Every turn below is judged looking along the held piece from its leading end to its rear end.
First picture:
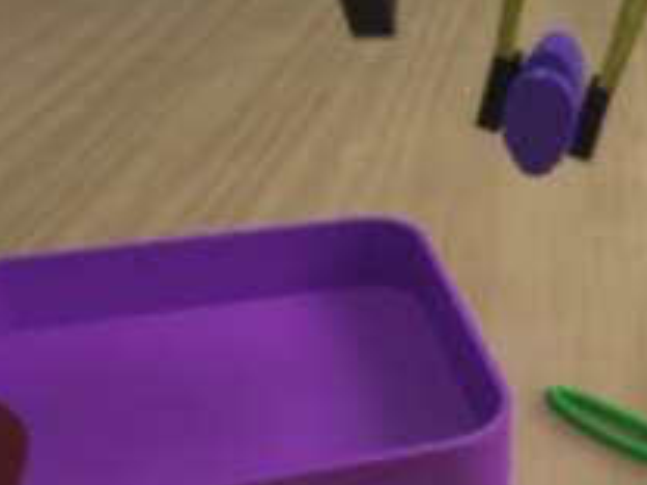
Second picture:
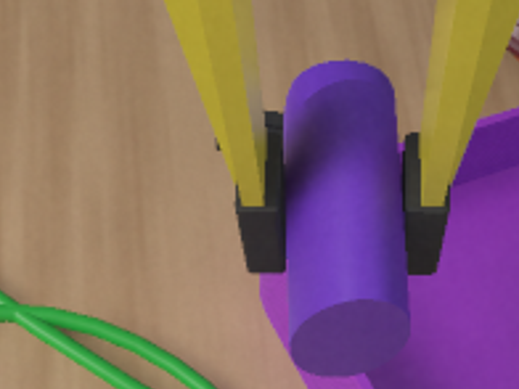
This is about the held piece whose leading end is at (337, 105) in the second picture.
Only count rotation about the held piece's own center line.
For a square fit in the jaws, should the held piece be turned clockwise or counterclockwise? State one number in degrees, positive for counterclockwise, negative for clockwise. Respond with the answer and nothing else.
-8.7
